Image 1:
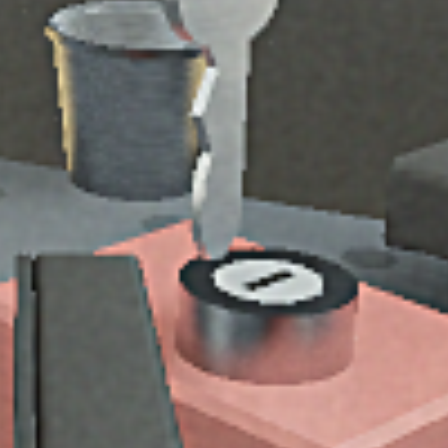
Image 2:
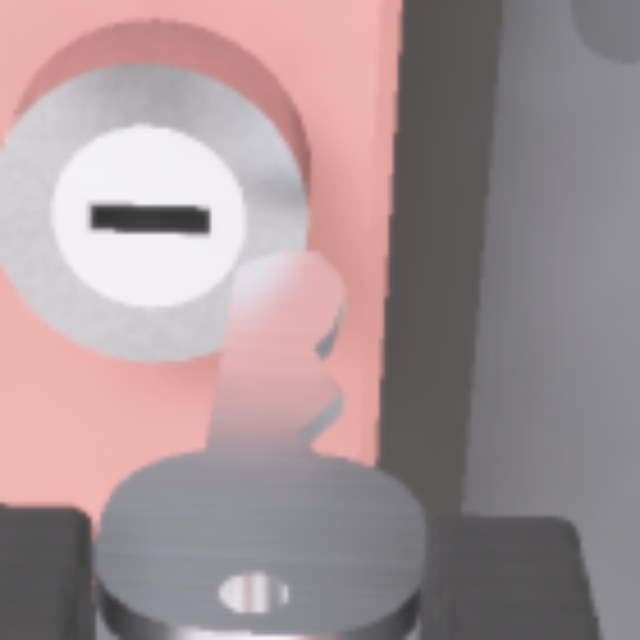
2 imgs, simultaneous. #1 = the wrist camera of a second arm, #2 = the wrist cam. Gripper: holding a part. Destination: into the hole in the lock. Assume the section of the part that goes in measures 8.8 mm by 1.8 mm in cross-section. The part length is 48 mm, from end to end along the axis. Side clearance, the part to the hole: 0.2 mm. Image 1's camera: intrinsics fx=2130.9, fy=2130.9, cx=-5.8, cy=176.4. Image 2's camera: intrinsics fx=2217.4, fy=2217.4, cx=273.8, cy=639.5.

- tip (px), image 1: (211, 256)
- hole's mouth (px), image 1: (268, 280)
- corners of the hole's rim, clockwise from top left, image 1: (239, 286), (284, 269), (297, 274), (252, 291)
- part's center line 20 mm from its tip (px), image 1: (218, 109)
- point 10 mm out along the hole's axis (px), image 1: (273, 211)
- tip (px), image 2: (299, 262)
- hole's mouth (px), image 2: (148, 218)
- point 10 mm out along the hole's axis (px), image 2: (137, 273)
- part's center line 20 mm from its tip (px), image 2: (281, 399)
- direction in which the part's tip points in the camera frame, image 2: [0.07, -0.60, 0.80]
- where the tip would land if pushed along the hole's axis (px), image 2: (301, 227)
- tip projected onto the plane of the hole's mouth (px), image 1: (209, 301)

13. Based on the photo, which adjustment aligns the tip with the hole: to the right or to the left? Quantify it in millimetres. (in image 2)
left, 11.6 mm

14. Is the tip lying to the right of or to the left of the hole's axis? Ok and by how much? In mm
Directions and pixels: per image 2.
right, 11.6 mm

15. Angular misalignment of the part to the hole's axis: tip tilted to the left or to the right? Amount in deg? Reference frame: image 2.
right, 2°

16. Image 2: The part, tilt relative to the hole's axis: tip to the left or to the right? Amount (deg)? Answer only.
right, 2°

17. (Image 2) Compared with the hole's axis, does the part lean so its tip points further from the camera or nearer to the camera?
nearer
